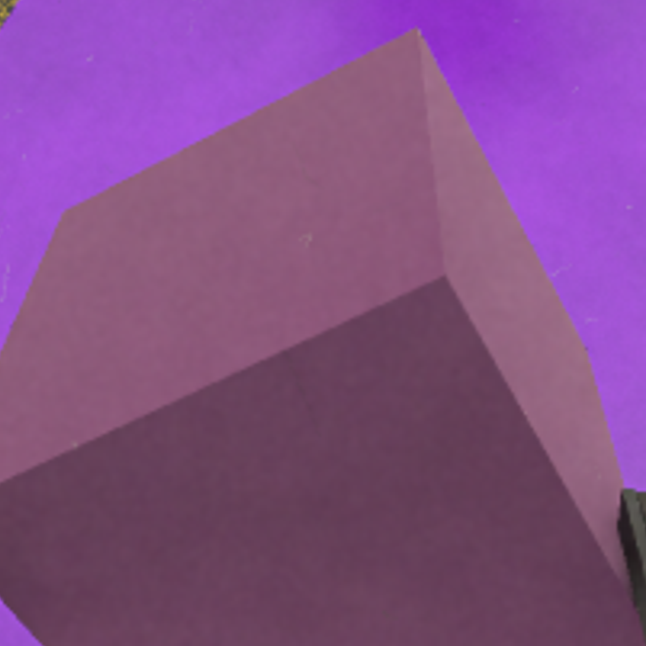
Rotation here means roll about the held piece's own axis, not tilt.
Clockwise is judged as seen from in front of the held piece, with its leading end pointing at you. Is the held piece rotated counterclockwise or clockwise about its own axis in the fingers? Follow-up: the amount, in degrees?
Clockwise, 28 degrees

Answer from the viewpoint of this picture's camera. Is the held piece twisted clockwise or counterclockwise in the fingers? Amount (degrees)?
Counterclockwise, 28 degrees

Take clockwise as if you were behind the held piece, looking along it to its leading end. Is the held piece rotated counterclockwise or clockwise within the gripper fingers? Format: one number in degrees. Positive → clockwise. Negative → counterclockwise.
-28

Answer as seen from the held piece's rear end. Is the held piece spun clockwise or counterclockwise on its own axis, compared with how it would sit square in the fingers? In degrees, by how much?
Counterclockwise, 28 degrees
